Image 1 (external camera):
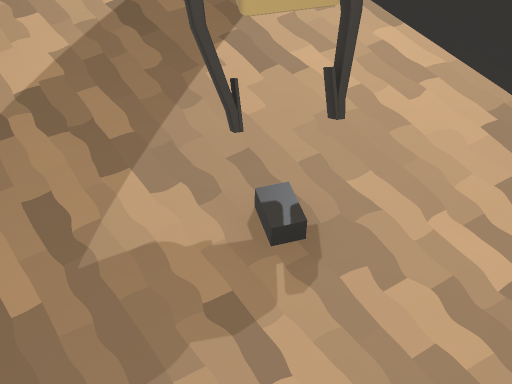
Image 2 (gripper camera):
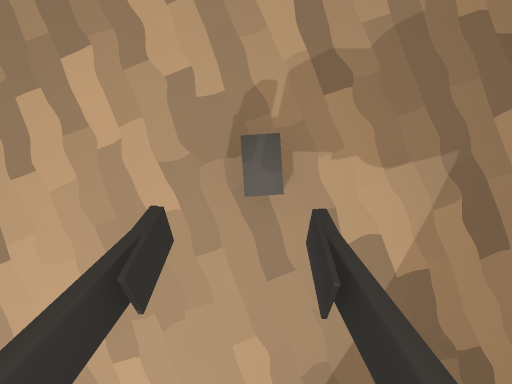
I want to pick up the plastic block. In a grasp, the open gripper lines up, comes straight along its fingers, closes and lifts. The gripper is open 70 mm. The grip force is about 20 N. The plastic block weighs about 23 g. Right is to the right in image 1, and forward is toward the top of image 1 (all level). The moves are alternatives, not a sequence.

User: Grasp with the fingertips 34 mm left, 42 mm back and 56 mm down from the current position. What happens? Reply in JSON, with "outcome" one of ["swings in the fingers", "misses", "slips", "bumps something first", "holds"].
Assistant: {"outcome": "bumps something first"}

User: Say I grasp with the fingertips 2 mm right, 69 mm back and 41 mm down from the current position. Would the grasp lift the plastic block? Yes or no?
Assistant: No

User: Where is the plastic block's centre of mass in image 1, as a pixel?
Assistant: [280, 213]
